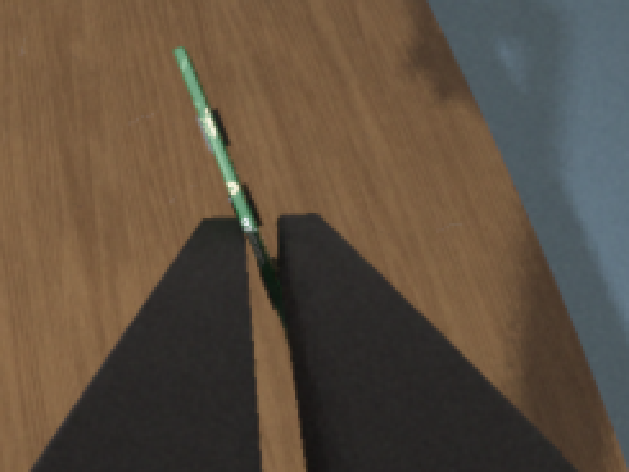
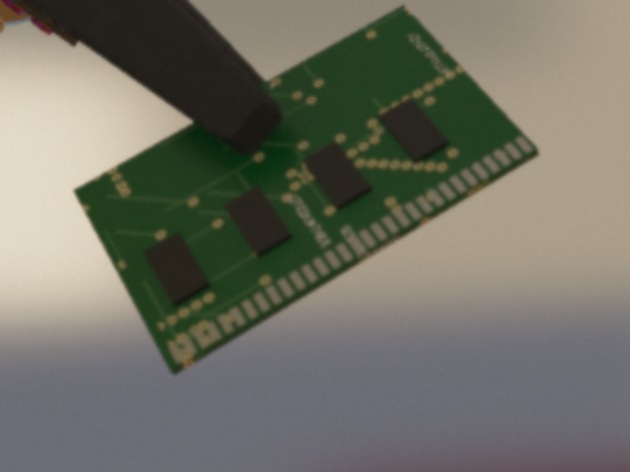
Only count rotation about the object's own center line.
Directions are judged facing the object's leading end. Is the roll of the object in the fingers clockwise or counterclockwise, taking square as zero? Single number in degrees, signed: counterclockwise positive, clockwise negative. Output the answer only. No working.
-19
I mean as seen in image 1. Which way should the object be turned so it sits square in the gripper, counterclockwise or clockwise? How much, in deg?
clockwise, 19 deg
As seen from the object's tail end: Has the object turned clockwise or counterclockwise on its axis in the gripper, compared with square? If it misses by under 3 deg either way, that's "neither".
counterclockwise
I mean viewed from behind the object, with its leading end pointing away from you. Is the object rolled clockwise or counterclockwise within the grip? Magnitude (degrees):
counterclockwise, 19 deg
